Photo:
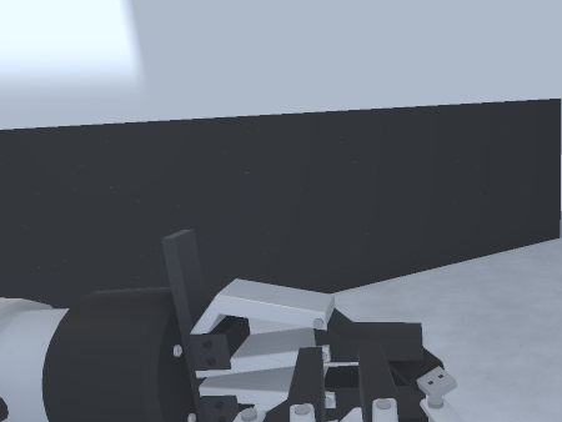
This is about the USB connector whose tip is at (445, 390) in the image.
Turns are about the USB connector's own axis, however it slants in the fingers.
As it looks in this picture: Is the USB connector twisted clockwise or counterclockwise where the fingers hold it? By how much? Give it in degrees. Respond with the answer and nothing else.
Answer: counterclockwise, 17°

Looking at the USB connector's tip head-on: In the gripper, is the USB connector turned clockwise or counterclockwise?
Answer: counterclockwise

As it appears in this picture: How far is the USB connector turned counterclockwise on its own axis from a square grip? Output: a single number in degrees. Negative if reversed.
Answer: 17

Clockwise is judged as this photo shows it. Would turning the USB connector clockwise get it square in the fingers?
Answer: yes
